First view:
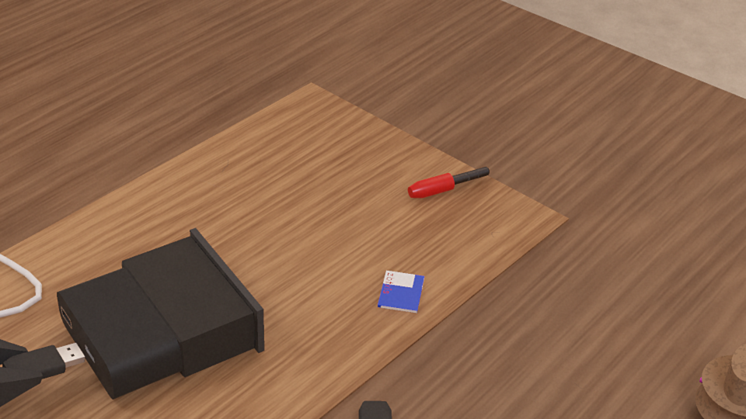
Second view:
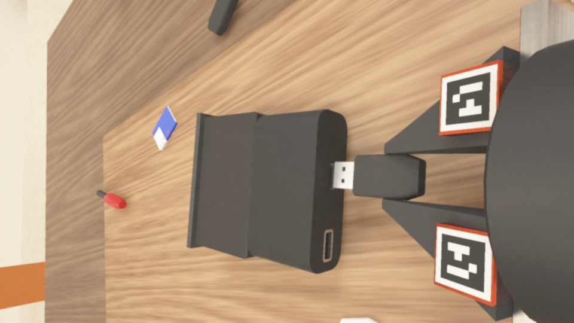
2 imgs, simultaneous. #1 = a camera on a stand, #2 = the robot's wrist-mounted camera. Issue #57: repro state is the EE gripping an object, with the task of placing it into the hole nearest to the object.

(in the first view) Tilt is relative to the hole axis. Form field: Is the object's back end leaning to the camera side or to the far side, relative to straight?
The back end leans 7° to the camera side.
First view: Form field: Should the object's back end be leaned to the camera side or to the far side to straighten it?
The back end should be leaned 7° to the far side.
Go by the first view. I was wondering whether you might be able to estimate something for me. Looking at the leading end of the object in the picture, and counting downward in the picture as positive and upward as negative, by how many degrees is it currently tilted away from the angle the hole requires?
+5°
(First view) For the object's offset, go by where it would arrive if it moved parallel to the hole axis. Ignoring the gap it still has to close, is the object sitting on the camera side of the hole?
Yes
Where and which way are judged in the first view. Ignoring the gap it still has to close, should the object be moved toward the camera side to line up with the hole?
No
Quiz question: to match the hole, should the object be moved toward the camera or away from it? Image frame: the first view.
Away from it
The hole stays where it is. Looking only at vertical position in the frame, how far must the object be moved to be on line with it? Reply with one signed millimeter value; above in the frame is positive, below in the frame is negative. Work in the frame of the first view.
-2 mm
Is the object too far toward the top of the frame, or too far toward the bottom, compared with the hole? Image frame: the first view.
Too far toward the top
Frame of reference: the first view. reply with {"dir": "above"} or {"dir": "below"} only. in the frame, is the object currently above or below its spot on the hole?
{"dir": "above"}
